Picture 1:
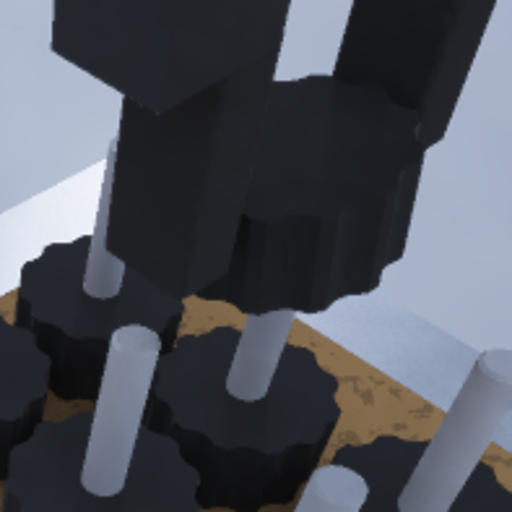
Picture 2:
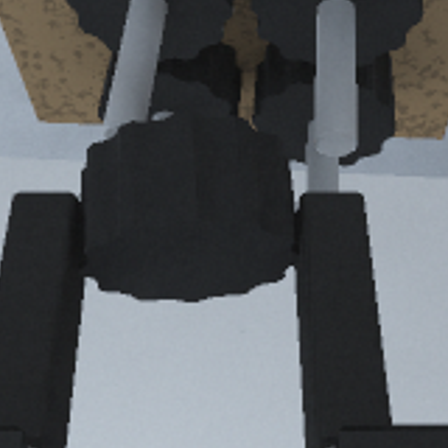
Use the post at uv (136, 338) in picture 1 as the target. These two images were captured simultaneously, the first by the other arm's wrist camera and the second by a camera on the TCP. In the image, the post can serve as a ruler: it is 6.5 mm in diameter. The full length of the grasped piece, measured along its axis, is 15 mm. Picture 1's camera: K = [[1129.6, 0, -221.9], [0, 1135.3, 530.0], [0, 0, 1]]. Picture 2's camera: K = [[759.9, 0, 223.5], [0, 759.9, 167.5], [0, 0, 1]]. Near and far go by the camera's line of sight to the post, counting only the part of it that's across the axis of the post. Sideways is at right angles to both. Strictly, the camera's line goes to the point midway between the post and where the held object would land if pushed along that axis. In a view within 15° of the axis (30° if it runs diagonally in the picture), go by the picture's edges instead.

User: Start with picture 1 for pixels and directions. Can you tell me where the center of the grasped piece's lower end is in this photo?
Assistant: (281, 240)
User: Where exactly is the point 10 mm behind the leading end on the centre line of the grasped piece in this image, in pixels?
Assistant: (287, 177)
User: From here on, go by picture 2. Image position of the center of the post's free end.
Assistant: (335, 146)
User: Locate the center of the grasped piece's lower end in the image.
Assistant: (186, 168)
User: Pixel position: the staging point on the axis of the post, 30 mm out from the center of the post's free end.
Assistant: (335, 332)
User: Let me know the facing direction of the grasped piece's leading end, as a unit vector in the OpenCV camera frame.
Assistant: [-0.07, -0.88, 0.48]
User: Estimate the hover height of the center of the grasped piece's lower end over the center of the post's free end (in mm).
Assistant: 7.7
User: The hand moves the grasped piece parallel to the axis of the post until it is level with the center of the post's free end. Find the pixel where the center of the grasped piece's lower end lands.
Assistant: (191, 126)
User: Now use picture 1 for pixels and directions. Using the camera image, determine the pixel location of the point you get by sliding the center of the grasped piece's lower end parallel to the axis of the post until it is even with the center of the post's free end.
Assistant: (265, 285)
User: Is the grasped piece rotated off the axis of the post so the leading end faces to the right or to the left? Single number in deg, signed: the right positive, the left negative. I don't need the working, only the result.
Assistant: 10
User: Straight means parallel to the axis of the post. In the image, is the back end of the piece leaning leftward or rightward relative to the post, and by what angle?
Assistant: Leftward, 10°
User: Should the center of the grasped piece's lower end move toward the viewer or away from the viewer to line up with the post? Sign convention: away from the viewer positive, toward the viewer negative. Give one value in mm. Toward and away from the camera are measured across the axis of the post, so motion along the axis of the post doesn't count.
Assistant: -16.7
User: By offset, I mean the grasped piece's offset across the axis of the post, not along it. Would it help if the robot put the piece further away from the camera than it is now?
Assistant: No
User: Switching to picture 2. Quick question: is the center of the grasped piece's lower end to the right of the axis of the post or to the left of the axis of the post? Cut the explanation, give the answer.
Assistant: left
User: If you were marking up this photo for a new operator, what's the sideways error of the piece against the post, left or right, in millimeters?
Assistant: Left, 21.9 mm
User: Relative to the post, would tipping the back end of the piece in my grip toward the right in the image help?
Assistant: No
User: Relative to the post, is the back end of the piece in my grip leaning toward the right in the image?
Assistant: Yes
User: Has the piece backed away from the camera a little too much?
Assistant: No
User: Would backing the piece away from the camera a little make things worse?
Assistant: No
